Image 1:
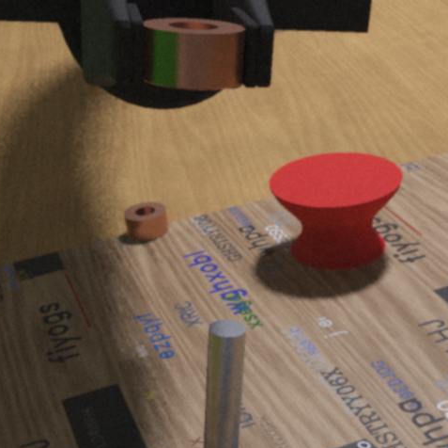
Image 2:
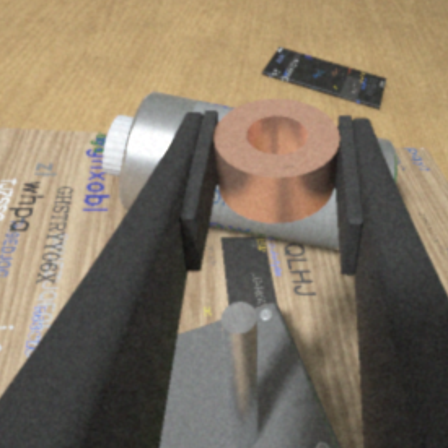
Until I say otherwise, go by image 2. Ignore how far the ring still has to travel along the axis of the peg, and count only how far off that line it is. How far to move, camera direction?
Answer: 9.3 mm away from the camera.
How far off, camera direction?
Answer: 9.3 mm too close to the camera.
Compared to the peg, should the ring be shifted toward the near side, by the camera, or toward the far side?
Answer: Toward the far side, 9.3 mm.
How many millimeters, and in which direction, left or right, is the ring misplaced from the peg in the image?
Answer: 8.5 mm, right
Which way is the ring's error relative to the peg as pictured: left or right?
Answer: Right
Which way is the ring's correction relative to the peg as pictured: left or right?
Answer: Left
